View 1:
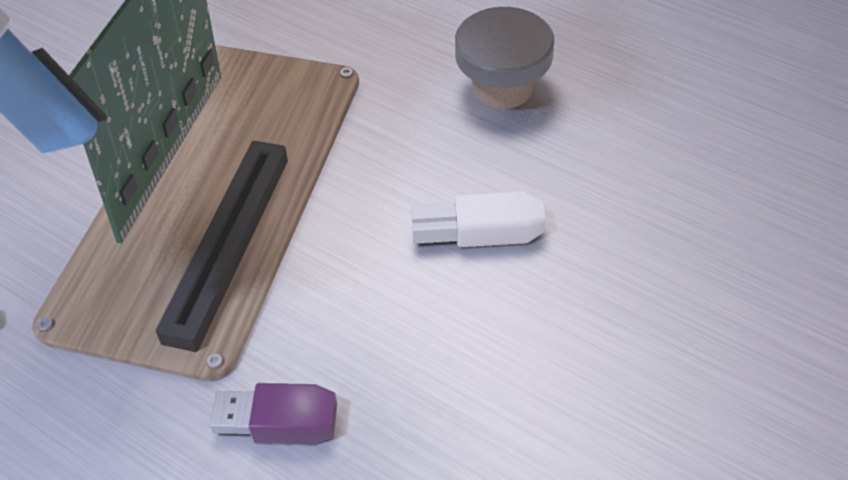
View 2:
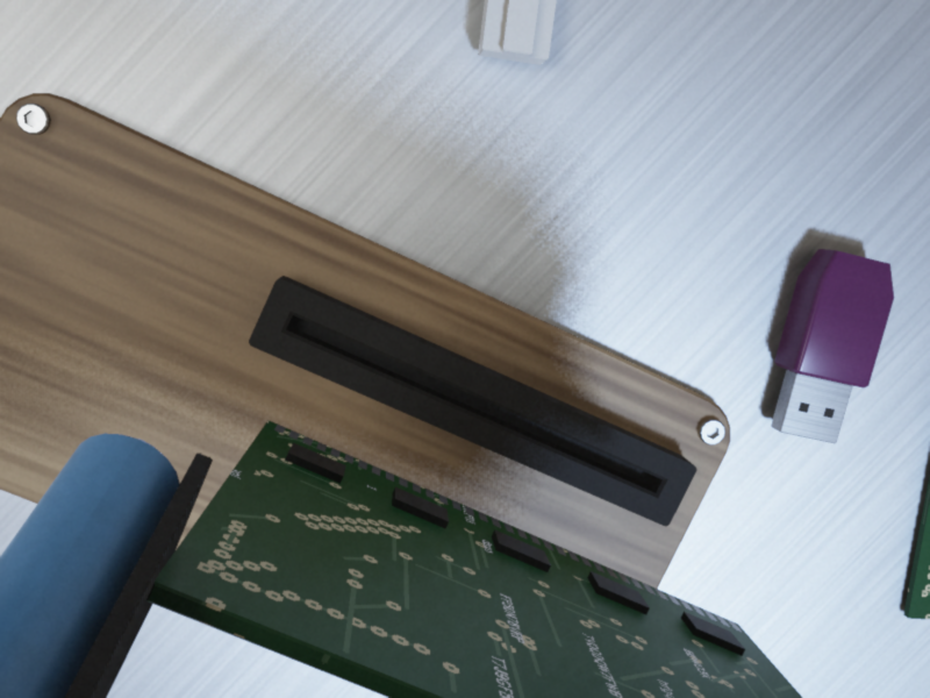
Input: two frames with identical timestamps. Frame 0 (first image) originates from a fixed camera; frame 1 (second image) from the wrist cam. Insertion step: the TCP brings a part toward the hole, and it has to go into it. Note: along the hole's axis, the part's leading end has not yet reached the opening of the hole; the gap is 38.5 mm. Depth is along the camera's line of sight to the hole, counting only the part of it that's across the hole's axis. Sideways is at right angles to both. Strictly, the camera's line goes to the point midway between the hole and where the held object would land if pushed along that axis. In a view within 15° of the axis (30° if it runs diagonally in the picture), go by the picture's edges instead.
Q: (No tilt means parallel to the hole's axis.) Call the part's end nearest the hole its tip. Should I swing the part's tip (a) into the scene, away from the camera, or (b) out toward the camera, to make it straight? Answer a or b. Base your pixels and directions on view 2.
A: b

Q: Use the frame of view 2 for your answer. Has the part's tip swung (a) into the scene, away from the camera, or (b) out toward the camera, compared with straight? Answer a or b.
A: a

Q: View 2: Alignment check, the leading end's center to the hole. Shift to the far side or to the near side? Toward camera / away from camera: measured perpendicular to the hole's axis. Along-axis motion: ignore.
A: near side

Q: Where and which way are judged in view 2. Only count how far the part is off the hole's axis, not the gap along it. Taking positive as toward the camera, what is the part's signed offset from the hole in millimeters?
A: -7.8 mm

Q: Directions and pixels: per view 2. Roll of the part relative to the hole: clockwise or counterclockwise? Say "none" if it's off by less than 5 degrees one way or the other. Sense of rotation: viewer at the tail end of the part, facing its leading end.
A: none

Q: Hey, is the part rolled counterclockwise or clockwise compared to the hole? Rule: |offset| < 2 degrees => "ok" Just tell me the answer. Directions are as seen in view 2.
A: ok

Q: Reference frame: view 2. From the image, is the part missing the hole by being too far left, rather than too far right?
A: Yes

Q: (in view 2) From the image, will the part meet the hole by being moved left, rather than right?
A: No
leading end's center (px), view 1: (173, 154)
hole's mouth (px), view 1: (224, 232)
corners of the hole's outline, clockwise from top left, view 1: (260, 152), (267, 154), (184, 323), (176, 321)
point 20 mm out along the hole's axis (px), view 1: (213, 192)
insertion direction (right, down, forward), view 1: [0.03, 0.63, 0.78]
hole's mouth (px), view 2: (481, 408)
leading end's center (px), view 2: (509, 530)
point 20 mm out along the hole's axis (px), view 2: (496, 435)
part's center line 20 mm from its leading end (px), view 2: (529, 584)
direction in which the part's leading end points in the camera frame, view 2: [-0.09, -0.12, 0.99]
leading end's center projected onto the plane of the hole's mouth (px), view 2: (478, 456)
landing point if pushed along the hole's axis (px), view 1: (198, 235)

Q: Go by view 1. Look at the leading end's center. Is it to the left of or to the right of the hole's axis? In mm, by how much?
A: left, 8.6 mm

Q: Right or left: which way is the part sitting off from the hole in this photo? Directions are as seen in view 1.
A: left

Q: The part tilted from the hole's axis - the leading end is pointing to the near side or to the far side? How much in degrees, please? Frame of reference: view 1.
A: near side, 1 degree

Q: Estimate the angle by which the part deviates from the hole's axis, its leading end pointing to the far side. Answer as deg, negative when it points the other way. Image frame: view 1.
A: -1
